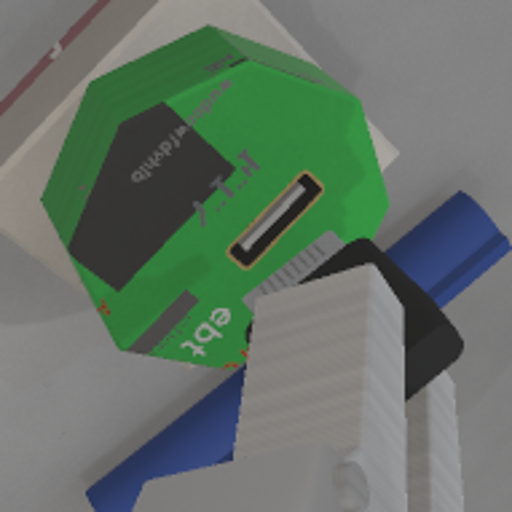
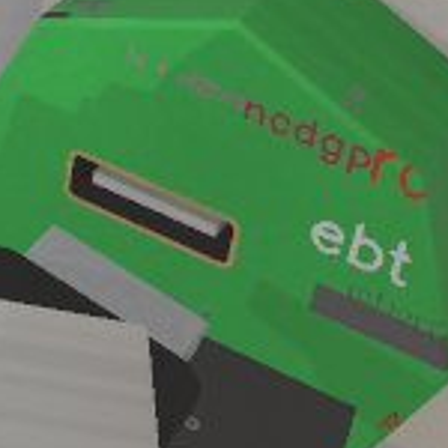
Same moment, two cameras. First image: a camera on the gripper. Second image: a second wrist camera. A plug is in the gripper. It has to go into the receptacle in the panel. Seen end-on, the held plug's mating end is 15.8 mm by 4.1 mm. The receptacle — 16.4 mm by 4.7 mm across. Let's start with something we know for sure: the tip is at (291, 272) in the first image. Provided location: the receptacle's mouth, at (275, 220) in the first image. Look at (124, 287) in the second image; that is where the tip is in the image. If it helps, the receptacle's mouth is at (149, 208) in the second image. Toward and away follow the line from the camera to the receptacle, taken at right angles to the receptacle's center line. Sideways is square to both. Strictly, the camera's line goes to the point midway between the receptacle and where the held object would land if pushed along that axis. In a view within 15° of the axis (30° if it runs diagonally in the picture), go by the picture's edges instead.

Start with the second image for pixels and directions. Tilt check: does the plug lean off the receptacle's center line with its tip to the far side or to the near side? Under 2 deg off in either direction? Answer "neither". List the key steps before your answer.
Tip at (124, 287)
10 mm back along its center line: (66, 352)
If it were straight, that would be at (66, 352)
The difference has a component of 0.1 px to the far side
At about 8.3 px/mm, that's 0.1 / 8.3 = 0.0 mm
Its tail end leans asin(0.0 / 10) = 0° that way
Answer: neither
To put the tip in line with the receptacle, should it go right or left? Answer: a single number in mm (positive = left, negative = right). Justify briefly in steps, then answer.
Tip at (124, 287), receptacle at (149, 208)
Gap along the axis ≈ 11.0 mm
Pushed straight in, it lands at (181, 222)
Its miss has a component of 32.7 px right
Scale that way ≈ 11.16 px/mm
Offset = 32.7 / 11.16 = 2.9 mm
Answer: 2.9
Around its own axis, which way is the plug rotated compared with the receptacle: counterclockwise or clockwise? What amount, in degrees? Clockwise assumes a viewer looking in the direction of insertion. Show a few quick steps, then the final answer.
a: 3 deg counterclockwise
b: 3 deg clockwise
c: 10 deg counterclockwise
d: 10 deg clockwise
Across its tip, its midline runs from (47, 238) to (202, 337)
Matched to the receptacle, that would run from (44, 249) to (206, 326)
So it's rolled about 10° clockwise
Answer: d
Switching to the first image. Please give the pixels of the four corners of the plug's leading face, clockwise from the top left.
(240, 298), (329, 227), (342, 246), (254, 315)
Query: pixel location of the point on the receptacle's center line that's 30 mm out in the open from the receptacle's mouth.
(371, 324)
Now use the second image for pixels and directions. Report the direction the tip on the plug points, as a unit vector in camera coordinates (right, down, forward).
[0.51, -0.45, 0.73]
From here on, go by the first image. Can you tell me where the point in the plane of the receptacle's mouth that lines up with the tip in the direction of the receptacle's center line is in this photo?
(260, 236)
